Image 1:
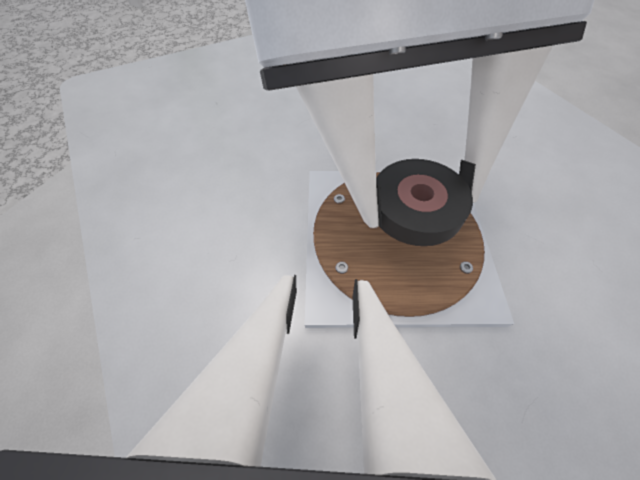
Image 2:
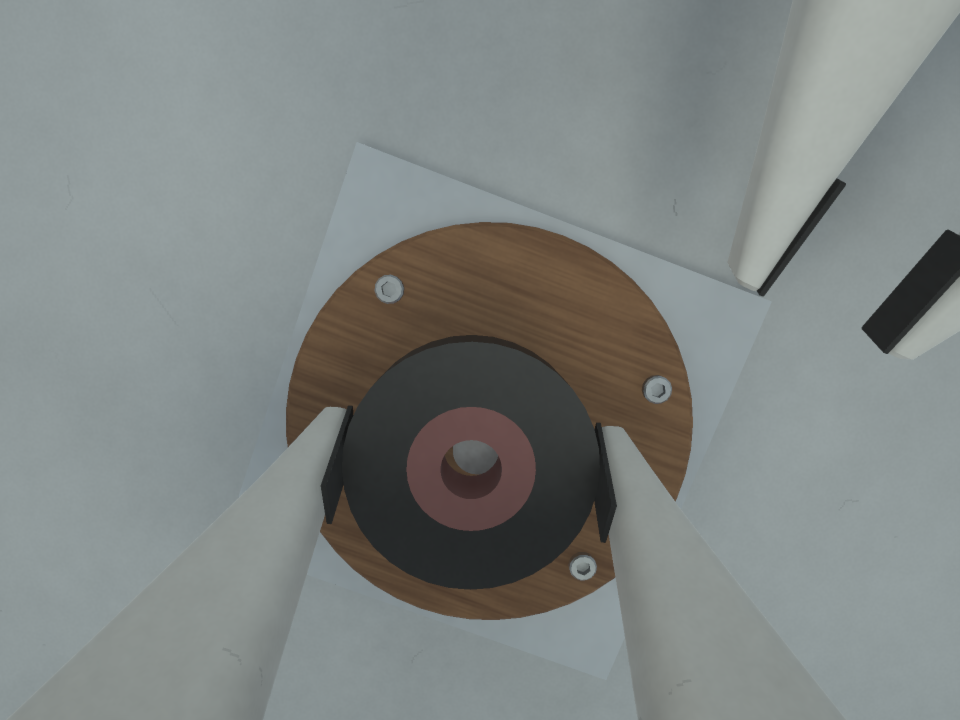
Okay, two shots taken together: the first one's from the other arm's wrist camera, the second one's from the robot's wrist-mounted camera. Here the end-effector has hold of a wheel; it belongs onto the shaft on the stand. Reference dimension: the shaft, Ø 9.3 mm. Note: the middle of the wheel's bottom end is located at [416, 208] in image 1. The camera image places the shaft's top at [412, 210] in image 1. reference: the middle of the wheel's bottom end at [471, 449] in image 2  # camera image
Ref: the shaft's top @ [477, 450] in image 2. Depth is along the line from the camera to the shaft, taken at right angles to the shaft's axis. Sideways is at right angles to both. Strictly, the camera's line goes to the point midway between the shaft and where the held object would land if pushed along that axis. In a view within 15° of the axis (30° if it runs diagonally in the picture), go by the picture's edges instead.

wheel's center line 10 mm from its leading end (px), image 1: [421, 194]
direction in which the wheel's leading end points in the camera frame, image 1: [0.01, 0.52, 0.86]
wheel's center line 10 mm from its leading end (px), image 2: [471, 467]
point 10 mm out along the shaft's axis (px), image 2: [476, 467]
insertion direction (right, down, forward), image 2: [0.01, -0.13, 0.99]
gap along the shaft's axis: 2.0 mm
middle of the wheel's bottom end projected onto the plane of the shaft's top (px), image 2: [471, 446]
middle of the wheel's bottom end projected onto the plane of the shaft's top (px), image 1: [414, 211]

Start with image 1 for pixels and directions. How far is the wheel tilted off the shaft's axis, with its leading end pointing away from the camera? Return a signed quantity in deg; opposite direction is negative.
0

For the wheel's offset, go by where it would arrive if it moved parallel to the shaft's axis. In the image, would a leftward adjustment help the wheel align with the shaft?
Yes

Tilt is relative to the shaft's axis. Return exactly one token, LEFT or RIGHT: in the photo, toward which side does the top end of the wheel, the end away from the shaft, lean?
LEFT

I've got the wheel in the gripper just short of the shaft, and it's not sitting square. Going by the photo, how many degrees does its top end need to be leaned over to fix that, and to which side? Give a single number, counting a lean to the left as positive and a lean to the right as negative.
-2°
